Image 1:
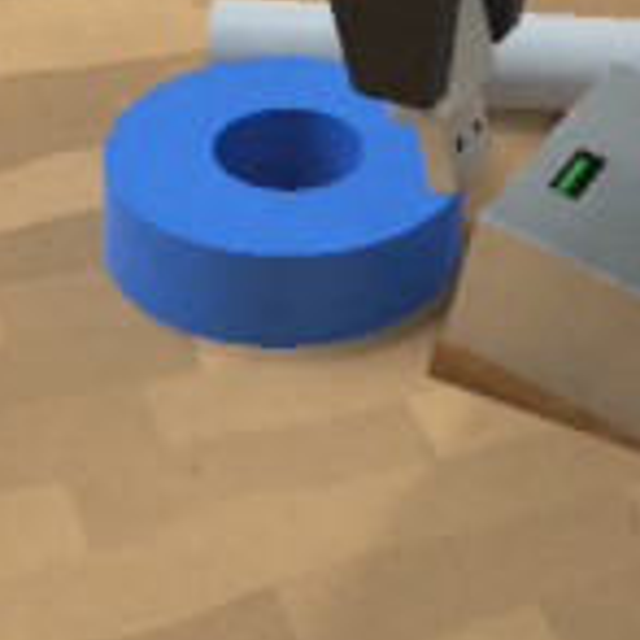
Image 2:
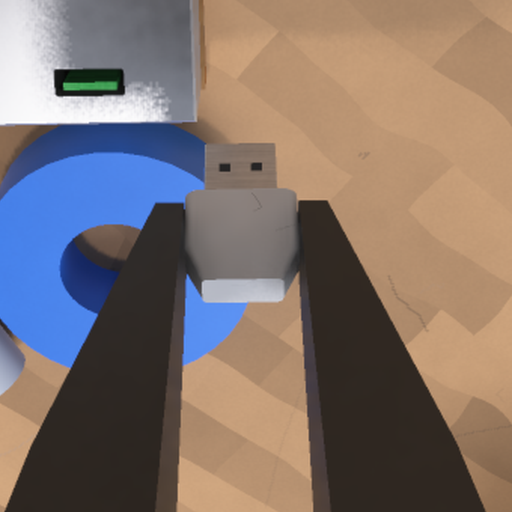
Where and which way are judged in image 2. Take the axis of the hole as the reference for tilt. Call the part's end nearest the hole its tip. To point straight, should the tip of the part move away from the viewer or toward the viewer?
away
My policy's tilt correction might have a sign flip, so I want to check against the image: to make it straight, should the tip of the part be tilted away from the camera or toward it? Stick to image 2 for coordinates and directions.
The tip should be tilted away from the camera.
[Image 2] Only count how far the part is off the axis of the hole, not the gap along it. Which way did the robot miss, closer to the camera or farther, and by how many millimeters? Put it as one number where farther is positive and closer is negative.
+3 mm
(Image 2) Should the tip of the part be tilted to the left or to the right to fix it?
The tip should be tilted to the right.
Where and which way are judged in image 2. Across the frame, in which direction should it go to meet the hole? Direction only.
left
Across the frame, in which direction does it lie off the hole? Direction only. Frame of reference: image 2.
right
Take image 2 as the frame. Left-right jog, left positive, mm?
28 mm
